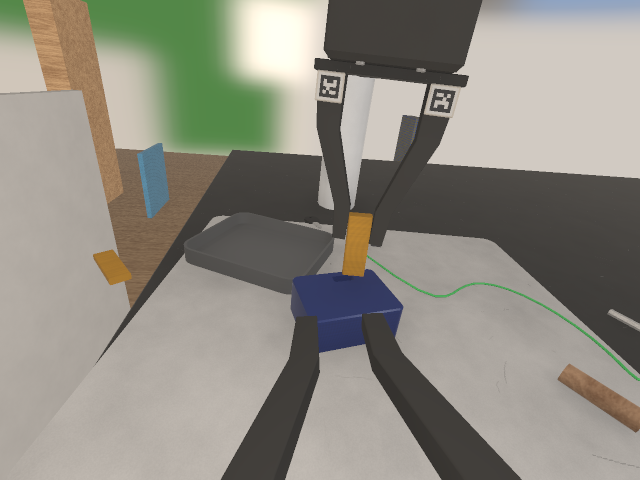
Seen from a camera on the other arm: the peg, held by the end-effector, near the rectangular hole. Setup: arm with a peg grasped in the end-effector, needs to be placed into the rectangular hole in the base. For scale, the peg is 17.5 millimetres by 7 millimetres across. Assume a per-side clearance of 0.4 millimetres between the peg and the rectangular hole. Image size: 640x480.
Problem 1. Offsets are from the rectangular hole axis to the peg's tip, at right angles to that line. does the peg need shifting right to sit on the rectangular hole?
no

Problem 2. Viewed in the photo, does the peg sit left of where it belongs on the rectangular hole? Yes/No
No

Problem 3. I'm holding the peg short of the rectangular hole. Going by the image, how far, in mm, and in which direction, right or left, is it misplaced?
7.0 mm, right

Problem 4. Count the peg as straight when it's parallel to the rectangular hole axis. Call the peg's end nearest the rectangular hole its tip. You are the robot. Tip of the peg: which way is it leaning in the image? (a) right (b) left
a

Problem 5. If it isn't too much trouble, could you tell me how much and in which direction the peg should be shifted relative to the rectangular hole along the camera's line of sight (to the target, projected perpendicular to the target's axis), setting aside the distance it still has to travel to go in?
2.9 mm away from the camera

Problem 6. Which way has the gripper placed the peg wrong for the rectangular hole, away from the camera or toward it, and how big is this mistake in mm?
Toward the camera, 2.9 mm.

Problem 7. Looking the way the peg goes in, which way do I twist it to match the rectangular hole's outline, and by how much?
Counterclockwise, 22°

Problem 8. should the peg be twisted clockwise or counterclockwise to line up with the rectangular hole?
counterclockwise

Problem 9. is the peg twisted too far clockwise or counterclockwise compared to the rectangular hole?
clockwise
